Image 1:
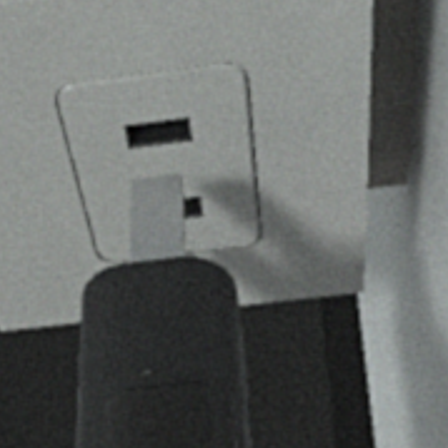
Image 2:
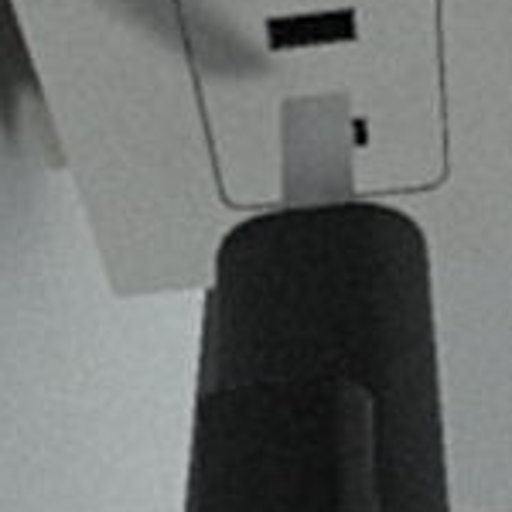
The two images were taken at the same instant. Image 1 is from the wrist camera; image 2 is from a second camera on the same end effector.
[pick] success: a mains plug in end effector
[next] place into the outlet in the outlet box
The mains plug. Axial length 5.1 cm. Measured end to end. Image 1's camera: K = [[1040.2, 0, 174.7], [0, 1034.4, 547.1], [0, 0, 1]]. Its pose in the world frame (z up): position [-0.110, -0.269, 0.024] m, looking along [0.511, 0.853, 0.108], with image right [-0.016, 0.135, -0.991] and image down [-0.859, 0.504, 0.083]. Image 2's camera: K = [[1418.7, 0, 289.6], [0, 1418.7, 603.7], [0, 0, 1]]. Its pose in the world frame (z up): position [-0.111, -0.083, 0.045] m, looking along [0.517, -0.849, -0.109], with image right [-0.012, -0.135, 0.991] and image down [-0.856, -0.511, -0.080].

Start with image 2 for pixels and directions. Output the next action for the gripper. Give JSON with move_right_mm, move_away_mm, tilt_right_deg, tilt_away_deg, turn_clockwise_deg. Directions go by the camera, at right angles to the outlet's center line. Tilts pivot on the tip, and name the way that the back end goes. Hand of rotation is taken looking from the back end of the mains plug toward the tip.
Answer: {"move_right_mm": -0.2, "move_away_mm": -0.5, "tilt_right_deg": 0, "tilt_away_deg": 0, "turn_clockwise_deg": 0}
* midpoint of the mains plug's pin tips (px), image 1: [164, 218]
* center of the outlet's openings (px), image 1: [165, 173]
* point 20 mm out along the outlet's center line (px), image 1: [167, 280]
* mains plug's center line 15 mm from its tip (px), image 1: [165, 303]
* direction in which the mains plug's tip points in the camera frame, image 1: [-0.02, -0.86, 0.51]
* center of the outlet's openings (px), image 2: [319, 85]
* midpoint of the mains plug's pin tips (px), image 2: [324, 153]
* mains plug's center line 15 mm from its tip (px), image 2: [327, 268]
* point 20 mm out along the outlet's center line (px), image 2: [324, 231]
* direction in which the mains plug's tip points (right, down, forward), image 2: [-0.01, -0.85, 0.52]
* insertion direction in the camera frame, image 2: [-0.01, -0.86, 0.52]
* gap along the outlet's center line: 9.2 mm
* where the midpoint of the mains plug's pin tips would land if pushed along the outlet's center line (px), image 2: [321, 88]
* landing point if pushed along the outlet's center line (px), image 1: [163, 170]
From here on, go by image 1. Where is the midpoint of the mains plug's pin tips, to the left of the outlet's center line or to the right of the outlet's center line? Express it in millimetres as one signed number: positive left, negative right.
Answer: +0.3
